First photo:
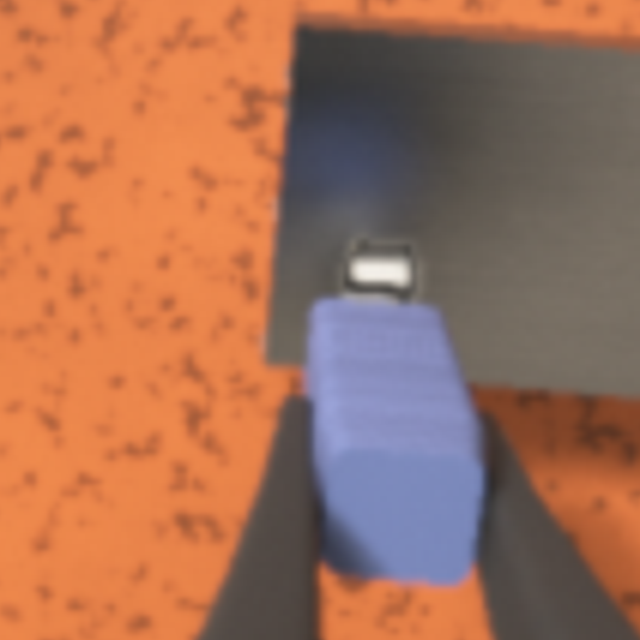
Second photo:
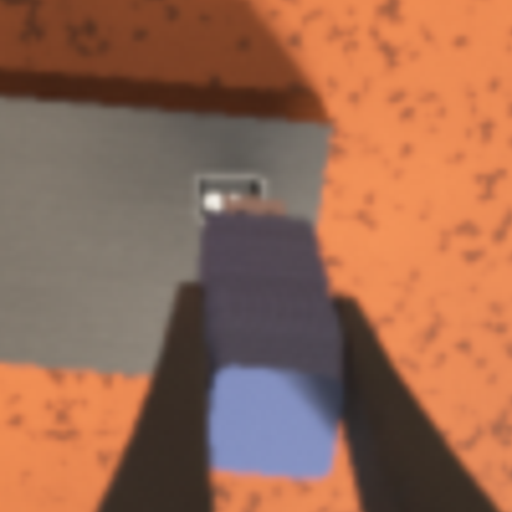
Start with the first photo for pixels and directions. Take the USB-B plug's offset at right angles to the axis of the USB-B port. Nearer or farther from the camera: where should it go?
nearer

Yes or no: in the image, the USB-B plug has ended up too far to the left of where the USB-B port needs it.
Yes
